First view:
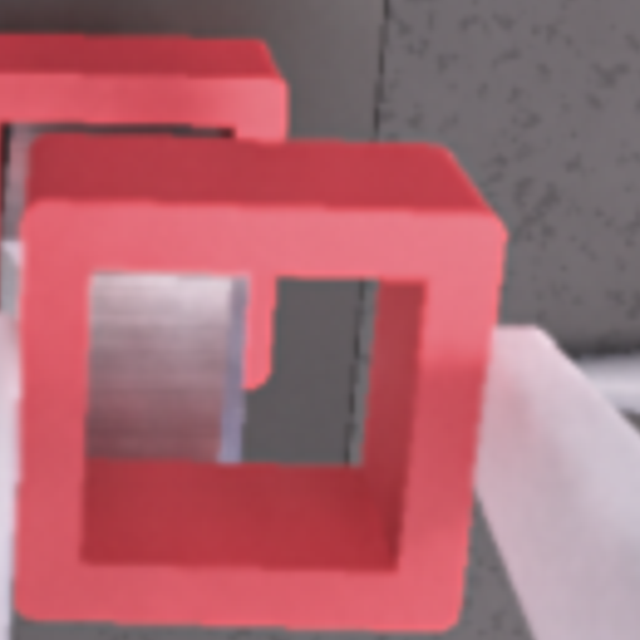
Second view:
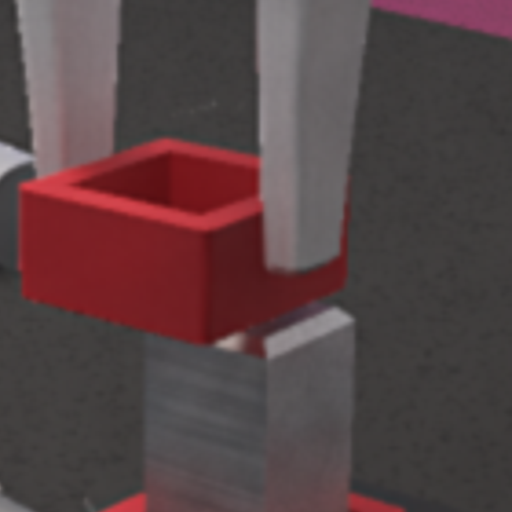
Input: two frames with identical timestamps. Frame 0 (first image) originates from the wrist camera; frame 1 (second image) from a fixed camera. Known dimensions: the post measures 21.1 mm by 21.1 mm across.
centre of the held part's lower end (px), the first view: (227, 332)
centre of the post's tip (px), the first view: (123, 369)
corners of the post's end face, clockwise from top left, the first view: (23, 273), (230, 278), (219, 462), (20, 457)
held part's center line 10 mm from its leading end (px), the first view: (240, 386)
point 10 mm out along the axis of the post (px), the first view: (128, 425)
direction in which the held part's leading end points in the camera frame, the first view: [0.01, -0.31, 0.95]
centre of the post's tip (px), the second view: (250, 310)
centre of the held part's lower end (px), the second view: (183, 292)
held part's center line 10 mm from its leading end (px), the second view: (184, 225)
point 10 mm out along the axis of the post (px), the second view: (251, 242)
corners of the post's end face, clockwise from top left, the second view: (165, 313), (237, 283), (335, 307), (264, 338)
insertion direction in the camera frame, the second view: [0.03, 0.95, 0.31]
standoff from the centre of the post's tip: 2.1 mm
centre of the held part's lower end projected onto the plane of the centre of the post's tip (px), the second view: (183, 306)
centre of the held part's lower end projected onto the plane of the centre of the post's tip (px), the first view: (225, 321)
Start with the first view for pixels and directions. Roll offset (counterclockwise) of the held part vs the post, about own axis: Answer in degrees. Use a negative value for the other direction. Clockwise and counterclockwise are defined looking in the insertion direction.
-0.3
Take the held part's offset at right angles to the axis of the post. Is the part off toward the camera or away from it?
toward
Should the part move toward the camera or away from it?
away
